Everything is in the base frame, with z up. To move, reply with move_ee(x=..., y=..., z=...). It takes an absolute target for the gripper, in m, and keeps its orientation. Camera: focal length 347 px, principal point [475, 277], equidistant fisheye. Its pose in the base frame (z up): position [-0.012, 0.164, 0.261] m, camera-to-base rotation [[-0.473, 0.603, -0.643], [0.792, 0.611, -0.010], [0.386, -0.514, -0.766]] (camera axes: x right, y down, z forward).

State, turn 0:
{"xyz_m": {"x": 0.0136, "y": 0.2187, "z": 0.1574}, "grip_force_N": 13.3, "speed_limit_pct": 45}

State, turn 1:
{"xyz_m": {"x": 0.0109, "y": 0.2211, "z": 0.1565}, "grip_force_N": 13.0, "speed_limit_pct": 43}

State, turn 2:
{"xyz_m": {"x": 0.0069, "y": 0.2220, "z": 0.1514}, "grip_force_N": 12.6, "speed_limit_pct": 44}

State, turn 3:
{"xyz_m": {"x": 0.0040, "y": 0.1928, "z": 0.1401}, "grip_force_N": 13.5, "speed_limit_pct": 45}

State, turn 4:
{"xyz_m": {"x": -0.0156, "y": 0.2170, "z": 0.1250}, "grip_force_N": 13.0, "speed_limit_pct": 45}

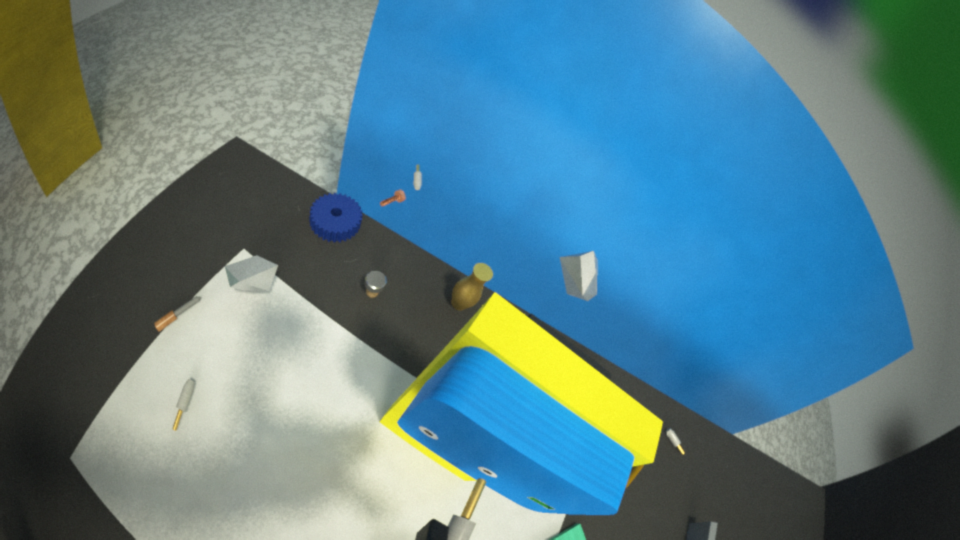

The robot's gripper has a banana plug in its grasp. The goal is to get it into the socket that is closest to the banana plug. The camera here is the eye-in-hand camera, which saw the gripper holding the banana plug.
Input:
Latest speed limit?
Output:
45%

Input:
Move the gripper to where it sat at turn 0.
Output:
move_ee(x=0.0136, y=0.2187, z=0.1574)
